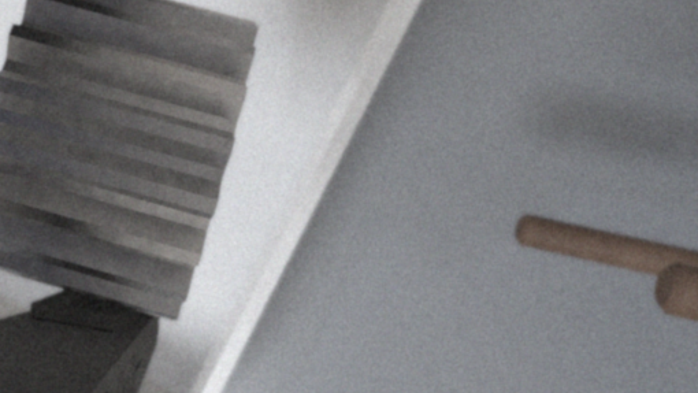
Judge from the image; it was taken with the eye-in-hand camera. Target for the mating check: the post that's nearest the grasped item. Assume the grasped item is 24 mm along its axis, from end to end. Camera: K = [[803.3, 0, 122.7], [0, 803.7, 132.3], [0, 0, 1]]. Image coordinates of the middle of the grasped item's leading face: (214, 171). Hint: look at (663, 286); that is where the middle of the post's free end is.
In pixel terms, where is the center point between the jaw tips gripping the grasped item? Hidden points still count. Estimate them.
(130, 141)
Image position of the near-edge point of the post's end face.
(672, 288)
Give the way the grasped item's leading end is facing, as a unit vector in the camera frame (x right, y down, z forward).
[0.96, 0.27, -0.06]
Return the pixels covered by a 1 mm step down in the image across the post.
9.8
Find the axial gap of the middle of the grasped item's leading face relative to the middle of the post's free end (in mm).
47.5
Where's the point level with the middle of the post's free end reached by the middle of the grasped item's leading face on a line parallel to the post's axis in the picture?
(666, 271)
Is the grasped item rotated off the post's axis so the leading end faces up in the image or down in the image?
Down
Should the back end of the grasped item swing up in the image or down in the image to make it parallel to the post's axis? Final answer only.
Down
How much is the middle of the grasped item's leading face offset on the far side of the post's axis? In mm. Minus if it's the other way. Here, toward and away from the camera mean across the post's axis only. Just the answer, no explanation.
0.0
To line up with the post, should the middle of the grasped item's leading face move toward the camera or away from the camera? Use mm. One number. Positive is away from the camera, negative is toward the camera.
0.0
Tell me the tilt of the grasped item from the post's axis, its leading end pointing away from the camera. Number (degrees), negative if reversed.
9
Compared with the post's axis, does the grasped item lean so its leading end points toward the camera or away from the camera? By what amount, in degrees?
9 deg away
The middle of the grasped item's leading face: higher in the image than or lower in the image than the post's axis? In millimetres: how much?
1.5 mm higher
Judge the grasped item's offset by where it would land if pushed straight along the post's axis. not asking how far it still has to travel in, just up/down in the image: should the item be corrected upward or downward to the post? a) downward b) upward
a
